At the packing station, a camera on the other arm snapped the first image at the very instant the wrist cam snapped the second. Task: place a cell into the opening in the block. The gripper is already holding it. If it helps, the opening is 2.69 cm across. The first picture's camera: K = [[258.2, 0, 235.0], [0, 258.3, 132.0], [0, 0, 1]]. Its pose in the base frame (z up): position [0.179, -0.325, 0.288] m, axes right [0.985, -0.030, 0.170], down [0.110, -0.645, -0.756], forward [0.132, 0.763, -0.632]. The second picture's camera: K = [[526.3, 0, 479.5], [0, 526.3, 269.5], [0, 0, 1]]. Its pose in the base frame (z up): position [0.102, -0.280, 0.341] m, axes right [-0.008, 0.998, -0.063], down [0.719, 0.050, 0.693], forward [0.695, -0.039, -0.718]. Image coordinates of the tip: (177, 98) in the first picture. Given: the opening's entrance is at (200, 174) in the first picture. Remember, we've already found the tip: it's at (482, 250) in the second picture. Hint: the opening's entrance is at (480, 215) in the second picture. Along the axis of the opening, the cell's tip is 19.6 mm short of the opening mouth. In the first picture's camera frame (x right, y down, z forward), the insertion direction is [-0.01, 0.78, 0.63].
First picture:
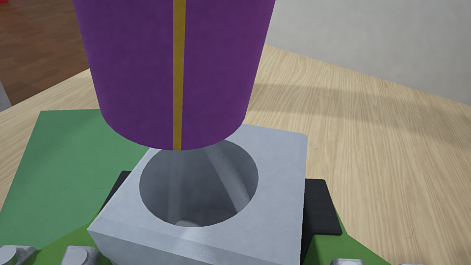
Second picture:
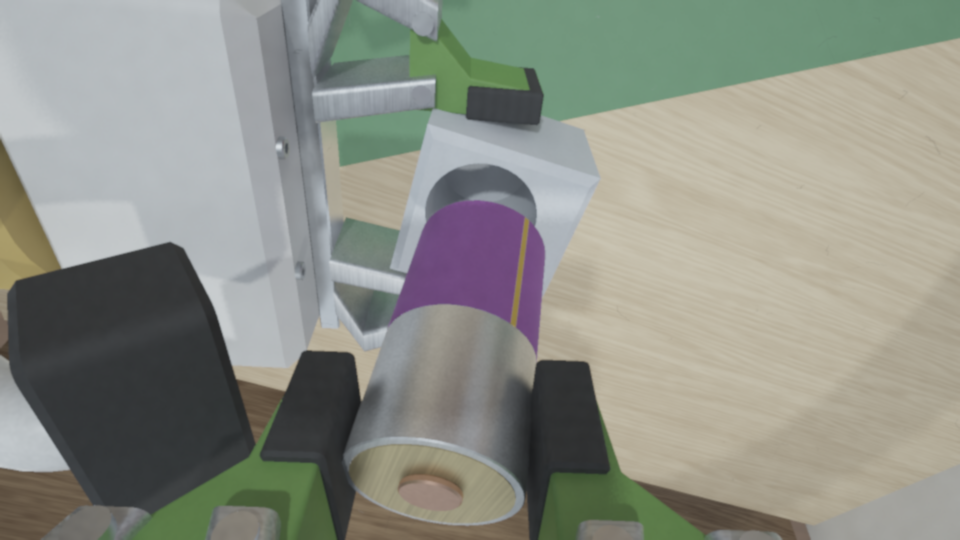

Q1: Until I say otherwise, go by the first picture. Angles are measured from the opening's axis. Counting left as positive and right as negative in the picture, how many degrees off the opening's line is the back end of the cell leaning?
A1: -7.5°
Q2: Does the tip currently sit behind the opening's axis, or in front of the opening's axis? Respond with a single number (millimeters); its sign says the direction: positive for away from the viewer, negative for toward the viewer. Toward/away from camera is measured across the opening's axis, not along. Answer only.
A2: +1.5
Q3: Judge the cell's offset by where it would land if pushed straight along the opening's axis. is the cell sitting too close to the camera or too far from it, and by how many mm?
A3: too far from the camera, 1.5 mm
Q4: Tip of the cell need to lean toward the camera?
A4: Yes
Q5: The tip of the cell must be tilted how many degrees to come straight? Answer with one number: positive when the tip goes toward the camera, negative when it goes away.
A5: +7.6°
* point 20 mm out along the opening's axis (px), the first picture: (192, 99)
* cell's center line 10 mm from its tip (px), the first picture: (178, 48)
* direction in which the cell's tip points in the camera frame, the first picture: [-0.17, 0.70, 0.69]
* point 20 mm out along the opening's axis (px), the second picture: (477, 262)
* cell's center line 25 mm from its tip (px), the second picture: (461, 346)
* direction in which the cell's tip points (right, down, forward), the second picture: [0.14, -0.68, 0.71]
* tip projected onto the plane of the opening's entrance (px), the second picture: (485, 205)
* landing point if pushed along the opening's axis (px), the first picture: (188, 171)
